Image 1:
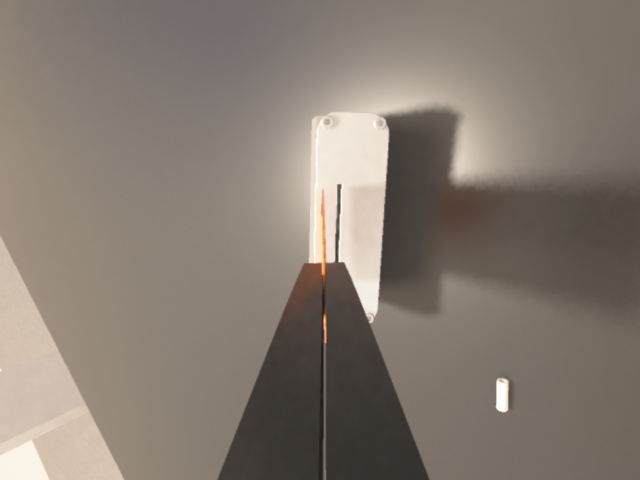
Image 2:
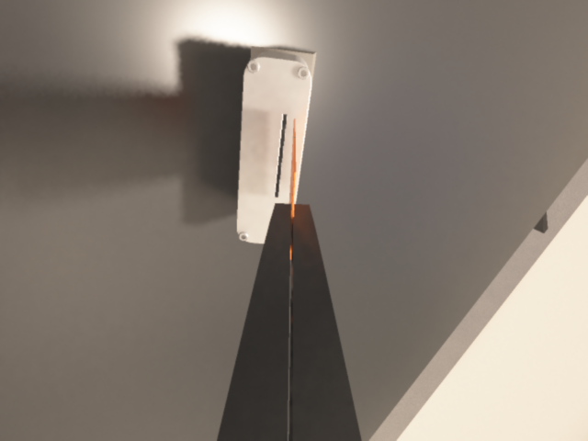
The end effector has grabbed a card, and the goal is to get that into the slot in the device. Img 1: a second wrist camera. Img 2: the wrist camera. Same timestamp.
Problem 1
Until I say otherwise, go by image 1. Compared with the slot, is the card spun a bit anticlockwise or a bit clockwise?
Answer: anticlockwise
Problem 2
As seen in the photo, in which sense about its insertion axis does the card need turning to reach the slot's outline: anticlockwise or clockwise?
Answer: clockwise
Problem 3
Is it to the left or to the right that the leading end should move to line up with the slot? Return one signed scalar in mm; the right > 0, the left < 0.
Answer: 7.5
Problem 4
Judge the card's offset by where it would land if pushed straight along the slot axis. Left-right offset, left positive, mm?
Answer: 7.5 mm
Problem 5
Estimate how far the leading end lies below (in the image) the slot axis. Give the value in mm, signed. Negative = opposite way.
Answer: 0.8
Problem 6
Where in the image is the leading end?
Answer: x=324, y=237
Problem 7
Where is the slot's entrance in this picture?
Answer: x=337, y=232
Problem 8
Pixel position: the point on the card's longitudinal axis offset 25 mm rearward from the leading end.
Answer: x=324, y=248
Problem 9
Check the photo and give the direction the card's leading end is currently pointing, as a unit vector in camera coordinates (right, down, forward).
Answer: [0.01, -0.23, 0.97]
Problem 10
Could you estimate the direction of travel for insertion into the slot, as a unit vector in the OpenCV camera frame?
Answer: [0.01, -0.23, 0.97]
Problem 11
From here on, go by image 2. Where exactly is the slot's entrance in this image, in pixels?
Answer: x=280, y=158
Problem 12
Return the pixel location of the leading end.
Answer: x=292, y=162
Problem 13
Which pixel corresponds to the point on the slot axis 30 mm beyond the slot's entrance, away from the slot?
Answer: x=278, y=175
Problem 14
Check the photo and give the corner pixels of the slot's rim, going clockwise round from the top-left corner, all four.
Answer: x=282, y=114, x=287, y=114, x=278, y=197, x=274, y=197
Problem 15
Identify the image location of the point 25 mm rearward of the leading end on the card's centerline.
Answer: x=291, y=177
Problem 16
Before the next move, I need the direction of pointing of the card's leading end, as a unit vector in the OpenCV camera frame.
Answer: [0.00, -0.49, 0.87]
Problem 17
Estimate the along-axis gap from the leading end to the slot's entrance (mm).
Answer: 7.8
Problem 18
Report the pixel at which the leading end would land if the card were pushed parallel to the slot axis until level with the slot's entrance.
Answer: x=292, y=158
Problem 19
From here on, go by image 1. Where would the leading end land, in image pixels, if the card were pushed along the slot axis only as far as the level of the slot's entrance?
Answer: x=324, y=234
